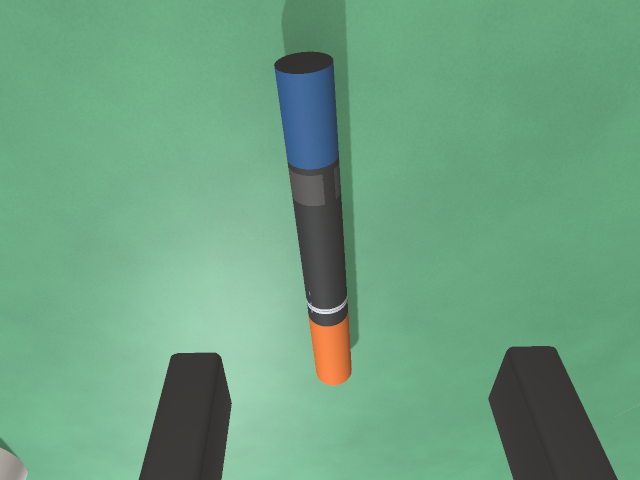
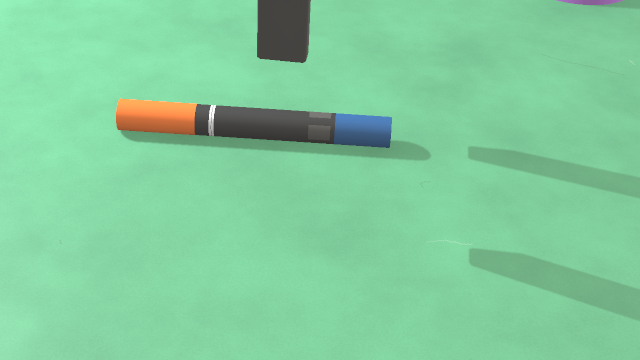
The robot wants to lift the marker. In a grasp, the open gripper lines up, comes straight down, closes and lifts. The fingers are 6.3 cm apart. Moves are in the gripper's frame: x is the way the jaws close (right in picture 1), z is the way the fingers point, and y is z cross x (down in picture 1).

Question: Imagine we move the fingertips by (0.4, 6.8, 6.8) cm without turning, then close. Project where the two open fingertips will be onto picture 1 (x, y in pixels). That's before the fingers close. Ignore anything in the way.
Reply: (276, 333) and (422, 331)

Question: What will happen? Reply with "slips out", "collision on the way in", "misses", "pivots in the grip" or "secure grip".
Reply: secure grip

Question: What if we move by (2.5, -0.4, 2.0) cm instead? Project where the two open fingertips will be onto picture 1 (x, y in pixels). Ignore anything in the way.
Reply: (329, 299) and (570, 294)

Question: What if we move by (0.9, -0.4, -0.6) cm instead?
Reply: (263, 390) and (549, 384)
